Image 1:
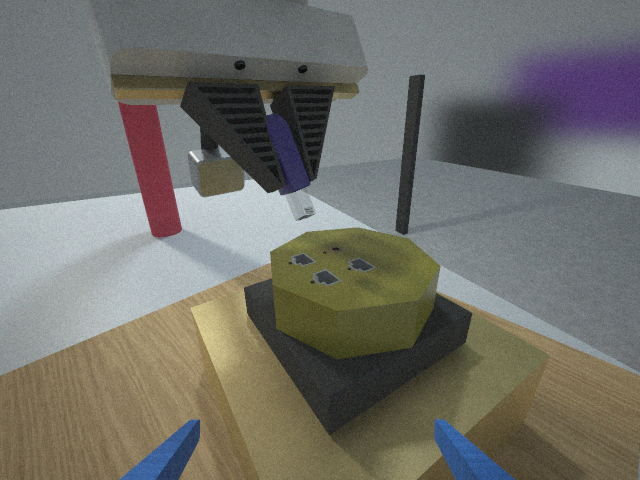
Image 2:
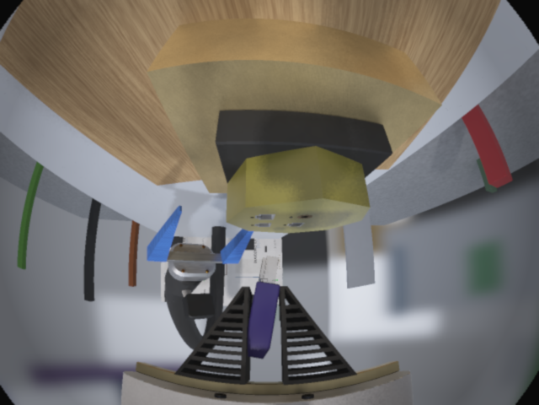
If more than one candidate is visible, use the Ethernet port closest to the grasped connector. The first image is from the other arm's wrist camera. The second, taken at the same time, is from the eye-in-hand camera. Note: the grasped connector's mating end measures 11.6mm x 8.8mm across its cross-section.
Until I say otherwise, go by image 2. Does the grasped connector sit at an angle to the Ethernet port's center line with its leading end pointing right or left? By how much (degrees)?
10° right
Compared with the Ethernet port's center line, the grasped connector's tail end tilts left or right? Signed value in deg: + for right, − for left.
-10
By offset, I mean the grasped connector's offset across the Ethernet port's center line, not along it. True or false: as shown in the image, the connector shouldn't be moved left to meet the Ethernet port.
False
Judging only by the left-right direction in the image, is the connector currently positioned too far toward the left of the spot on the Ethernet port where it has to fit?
No
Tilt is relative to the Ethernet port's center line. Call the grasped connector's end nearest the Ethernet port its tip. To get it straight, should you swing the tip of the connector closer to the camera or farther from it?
closer
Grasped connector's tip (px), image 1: (305, 216)
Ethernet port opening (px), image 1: (303, 259)
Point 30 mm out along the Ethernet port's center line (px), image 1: (301, 208)
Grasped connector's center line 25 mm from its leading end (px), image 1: (288, 172)
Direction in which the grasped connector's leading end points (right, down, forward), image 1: [0.35, 0.91, 0.23]
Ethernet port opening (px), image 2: (266, 217)
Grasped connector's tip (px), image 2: (272, 260)
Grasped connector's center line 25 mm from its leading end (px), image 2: (265, 303)
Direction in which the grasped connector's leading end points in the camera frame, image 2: [0.16, -0.80, 0.57]
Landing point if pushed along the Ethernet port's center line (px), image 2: (271, 216)
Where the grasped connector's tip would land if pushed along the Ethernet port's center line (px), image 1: (307, 257)
